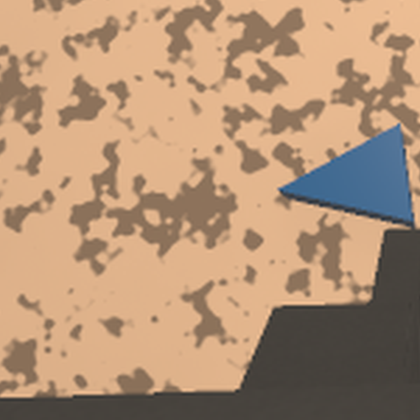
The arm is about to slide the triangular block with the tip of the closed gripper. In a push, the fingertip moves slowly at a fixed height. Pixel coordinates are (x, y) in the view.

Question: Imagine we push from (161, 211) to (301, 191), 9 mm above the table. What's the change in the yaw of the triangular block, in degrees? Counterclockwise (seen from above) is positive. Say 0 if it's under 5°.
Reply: 0
